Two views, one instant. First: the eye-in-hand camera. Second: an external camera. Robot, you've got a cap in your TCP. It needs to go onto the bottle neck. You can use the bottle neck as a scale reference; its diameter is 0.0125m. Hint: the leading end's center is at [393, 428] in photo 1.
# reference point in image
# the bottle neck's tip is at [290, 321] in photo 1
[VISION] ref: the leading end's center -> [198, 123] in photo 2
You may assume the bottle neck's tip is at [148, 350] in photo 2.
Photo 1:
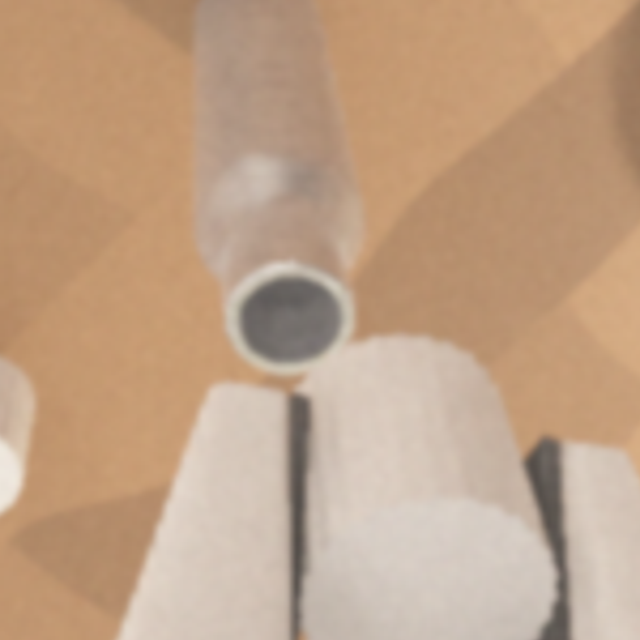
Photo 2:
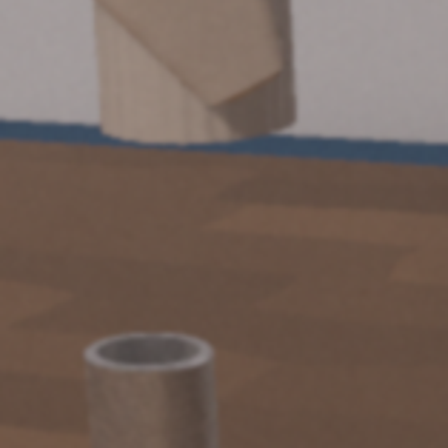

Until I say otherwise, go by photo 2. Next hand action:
Shift the cap 6 mm left and 5 mm to the far side. Then guide it straight on.
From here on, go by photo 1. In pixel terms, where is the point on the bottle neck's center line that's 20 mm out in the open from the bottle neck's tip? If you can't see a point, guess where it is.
[304, 444]
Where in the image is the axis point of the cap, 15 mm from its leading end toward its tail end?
[418, 550]
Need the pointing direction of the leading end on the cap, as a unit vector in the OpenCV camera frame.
[-0.11, -0.51, 0.85]
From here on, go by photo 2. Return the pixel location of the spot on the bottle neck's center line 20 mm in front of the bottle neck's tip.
[135, 154]
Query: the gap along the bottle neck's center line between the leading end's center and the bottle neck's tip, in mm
24 mm
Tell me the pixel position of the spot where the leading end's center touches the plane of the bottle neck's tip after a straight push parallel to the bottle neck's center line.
[212, 365]
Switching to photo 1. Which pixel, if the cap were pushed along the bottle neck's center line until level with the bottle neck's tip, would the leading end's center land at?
[363, 281]
